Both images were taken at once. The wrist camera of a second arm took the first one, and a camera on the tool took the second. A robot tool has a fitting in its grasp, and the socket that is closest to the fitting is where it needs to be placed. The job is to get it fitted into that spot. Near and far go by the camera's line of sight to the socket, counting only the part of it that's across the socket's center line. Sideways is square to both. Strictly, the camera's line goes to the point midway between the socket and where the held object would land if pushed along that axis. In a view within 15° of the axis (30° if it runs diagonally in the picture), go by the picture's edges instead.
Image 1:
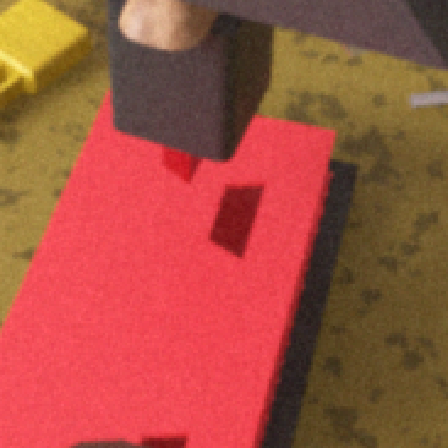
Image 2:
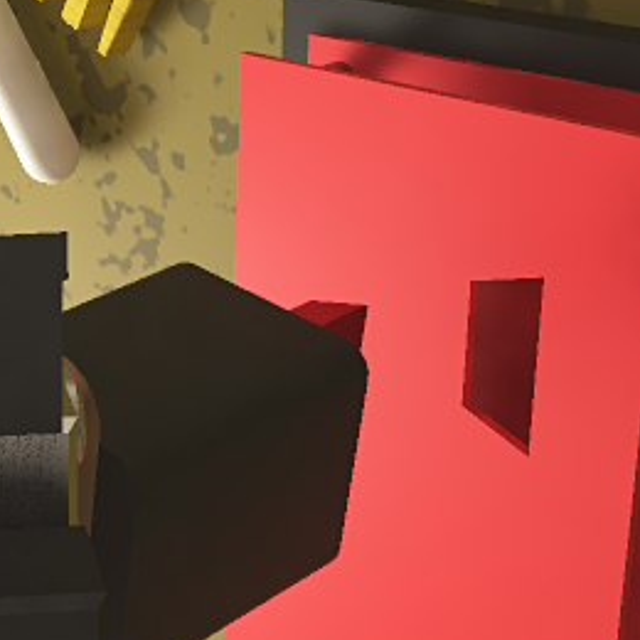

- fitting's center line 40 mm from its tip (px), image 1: [193, 12]
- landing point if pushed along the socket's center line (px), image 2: [423, 322]
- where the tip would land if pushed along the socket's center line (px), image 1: [192, 202]
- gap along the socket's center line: 19 mm
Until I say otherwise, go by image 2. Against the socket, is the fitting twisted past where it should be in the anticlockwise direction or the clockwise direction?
clockwise
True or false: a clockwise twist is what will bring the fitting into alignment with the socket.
False
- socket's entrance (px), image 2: [500, 356]
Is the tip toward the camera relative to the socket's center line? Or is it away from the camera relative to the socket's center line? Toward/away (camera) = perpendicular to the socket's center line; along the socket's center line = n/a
away
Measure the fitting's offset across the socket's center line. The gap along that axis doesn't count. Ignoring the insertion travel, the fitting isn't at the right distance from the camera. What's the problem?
It's too far from the camera.
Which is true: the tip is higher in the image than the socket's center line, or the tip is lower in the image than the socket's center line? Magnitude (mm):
higher, 8 mm
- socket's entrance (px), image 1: [235, 215]
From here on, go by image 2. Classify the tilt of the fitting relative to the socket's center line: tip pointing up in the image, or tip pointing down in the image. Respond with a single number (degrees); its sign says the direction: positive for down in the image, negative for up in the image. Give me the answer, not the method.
-0.4
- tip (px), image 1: [192, 148]
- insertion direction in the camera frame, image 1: [0.06, 0.71, 0.70]
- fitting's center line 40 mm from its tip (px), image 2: [96, 487]
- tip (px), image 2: [331, 367]
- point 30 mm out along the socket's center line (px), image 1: [238, 125]
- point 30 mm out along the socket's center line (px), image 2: [348, 439]
